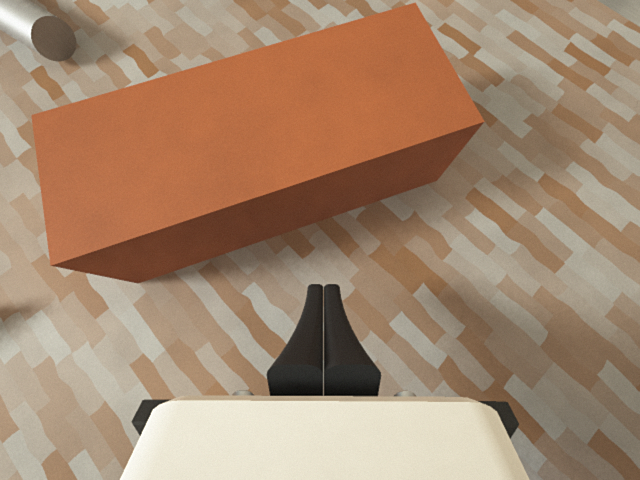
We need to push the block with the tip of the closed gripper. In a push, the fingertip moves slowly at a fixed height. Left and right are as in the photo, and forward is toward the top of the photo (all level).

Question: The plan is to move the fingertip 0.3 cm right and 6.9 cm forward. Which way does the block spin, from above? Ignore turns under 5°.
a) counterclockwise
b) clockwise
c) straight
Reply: a

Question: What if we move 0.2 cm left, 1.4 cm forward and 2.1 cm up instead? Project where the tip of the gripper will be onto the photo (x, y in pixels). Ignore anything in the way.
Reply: [318, 240]

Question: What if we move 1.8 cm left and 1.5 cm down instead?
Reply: [280, 294]

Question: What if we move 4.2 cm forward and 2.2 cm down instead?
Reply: [323, 209]
